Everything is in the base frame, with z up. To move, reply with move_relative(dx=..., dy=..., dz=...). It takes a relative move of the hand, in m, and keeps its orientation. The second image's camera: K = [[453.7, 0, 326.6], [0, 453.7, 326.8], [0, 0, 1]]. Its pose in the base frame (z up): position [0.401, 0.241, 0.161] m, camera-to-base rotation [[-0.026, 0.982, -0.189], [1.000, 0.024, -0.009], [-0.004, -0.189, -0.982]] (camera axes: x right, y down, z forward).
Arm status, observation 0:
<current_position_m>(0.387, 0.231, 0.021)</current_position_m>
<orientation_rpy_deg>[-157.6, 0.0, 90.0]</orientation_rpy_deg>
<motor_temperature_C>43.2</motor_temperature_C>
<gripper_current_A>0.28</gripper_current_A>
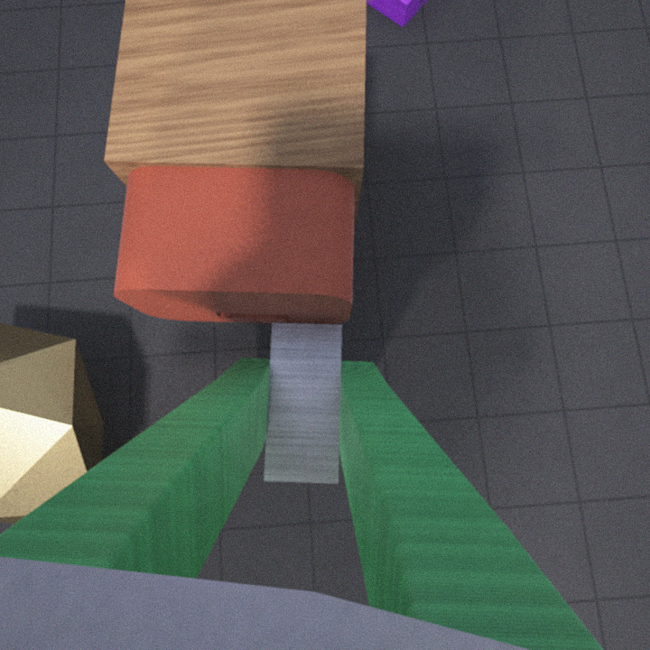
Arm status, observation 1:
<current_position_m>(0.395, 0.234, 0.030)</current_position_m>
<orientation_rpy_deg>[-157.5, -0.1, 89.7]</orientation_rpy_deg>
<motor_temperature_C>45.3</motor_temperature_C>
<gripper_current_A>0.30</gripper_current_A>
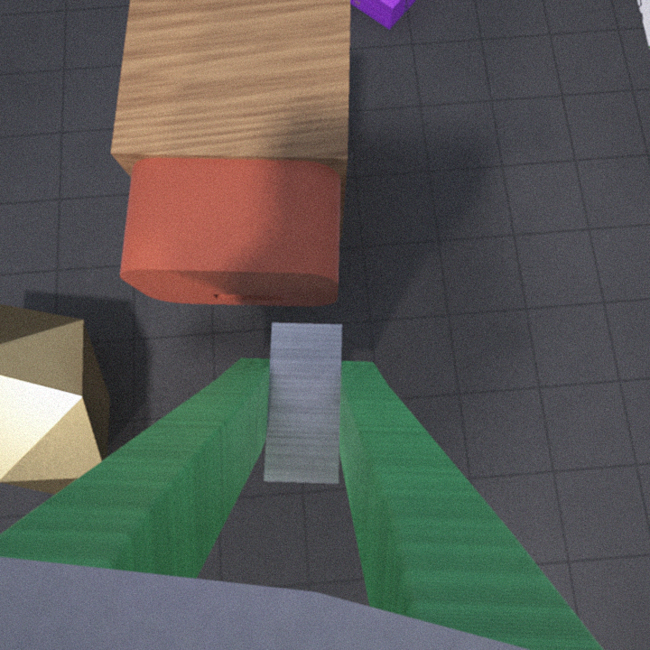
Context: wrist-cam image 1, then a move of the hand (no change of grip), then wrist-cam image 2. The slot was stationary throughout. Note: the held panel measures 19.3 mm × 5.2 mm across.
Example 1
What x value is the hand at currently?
0.395

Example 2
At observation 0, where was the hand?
(0.387, 0.231, 0.021)
